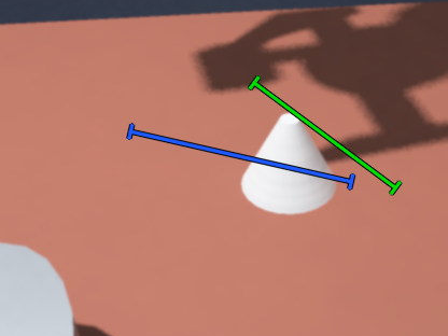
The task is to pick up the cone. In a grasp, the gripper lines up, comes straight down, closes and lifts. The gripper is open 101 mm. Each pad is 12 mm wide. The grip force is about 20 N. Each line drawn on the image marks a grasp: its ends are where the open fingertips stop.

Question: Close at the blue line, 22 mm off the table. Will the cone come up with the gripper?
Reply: No
